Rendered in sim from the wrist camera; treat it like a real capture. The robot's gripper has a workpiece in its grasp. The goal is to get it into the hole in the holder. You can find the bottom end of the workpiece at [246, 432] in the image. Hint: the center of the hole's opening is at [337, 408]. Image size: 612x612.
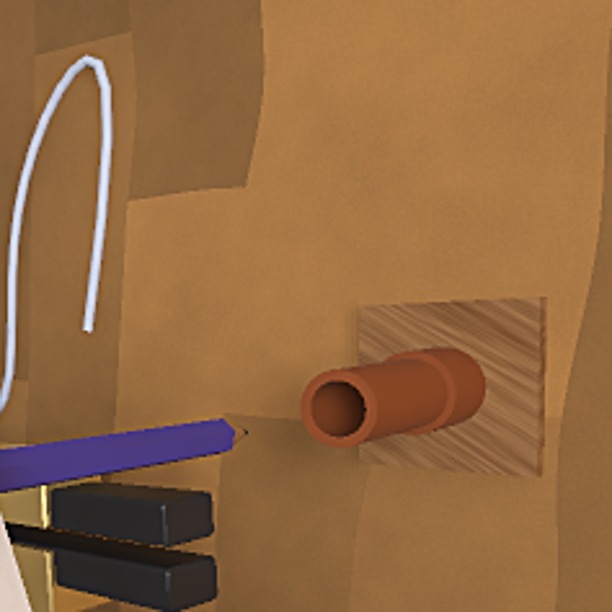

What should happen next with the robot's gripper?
It's lined up and straight, so slide it straight in.
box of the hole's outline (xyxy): [310, 380, 365, 437]
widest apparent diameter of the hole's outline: 58 px
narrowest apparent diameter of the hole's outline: 54 px
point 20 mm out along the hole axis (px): [296, 417]
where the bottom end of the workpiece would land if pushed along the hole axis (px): [336, 412]
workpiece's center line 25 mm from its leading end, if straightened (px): [177, 447]
